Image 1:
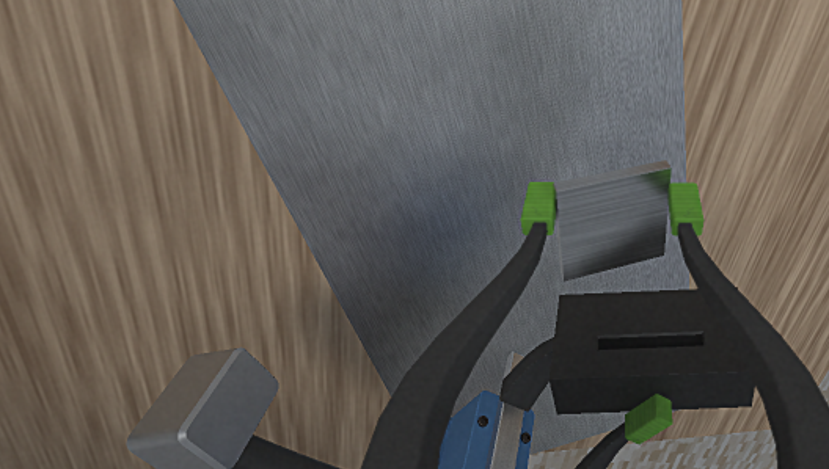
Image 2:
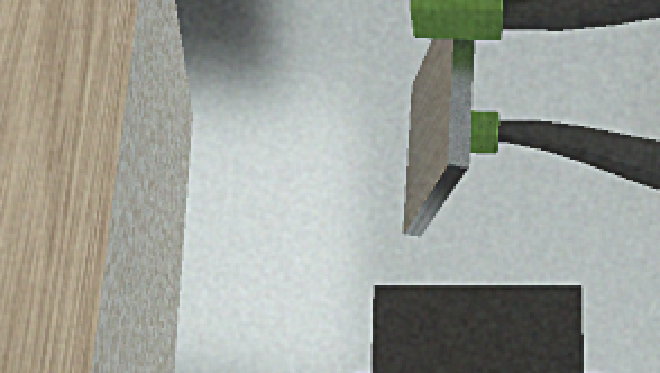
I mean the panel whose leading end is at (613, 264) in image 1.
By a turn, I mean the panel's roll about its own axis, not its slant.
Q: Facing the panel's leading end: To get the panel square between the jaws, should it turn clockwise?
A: no

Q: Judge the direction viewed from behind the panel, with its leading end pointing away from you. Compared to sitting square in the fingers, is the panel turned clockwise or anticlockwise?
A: anticlockwise

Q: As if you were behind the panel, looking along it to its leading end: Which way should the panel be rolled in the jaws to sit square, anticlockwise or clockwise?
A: clockwise

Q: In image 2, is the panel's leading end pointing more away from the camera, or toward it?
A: toward
